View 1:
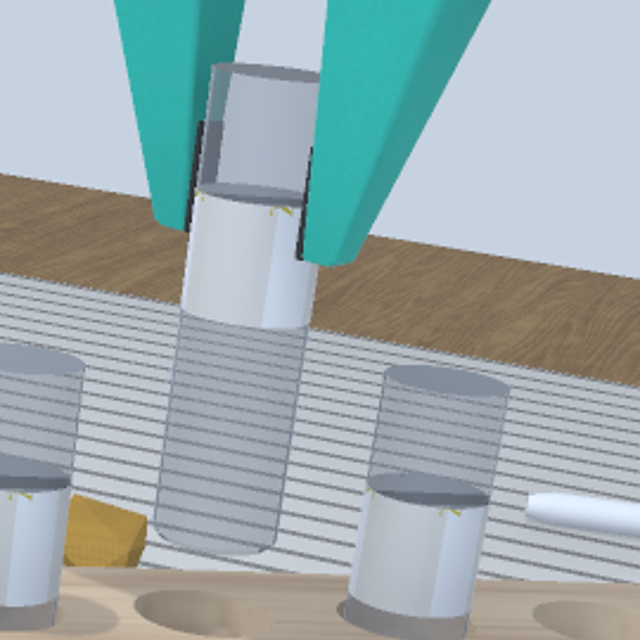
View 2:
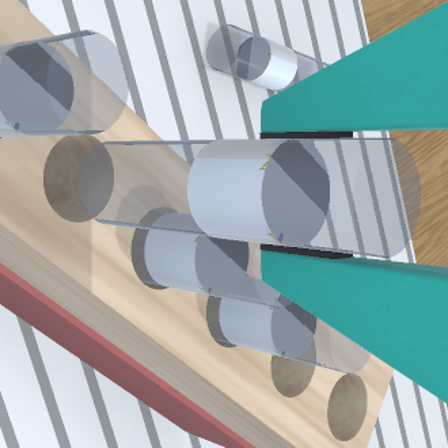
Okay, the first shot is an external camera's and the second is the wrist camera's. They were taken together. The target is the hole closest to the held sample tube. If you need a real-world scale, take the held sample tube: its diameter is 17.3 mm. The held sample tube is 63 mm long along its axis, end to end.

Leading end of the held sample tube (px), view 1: x=213, y=537
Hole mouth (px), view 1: x=203, y=612
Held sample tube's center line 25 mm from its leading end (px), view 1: x=238, y=361
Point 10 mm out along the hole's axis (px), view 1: x=213, y=544
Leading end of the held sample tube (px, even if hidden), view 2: x=108, y=182
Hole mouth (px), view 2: x=79, y=177
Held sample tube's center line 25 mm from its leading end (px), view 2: x=195, y=187
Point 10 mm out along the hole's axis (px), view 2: x=109, y=178
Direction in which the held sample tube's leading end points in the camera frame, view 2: [-0.58, 0.00, 0.81]
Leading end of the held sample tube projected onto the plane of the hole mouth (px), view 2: x=76, y=180
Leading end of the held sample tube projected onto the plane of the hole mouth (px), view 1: x=203, y=610
